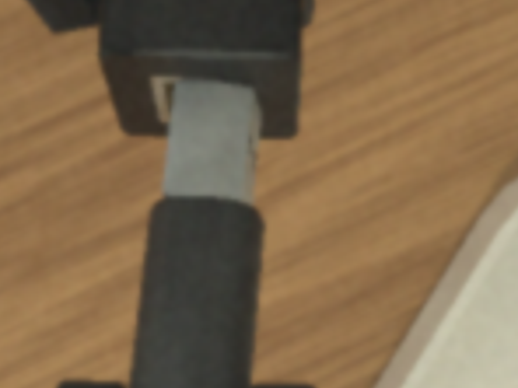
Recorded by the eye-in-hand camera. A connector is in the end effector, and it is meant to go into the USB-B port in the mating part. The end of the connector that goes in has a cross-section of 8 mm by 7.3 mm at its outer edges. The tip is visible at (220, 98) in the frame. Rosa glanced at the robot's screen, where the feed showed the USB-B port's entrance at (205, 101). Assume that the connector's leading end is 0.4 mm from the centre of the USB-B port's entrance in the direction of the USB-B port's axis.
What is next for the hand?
Swing the connector's rear end 3° right, pivoting on its tip. Turn it 8° clockwise, as seen from its rear end. Shift the connector 1.5 mm left and 1.6 mm away from the camera. Then slide it straight in.
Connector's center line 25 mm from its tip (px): (195, 346)
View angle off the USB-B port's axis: 65°
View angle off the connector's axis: 65°
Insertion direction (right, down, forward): [0.01, -0.95, 0.30]
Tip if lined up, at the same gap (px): (204, 104)
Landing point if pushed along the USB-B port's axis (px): (220, 94)
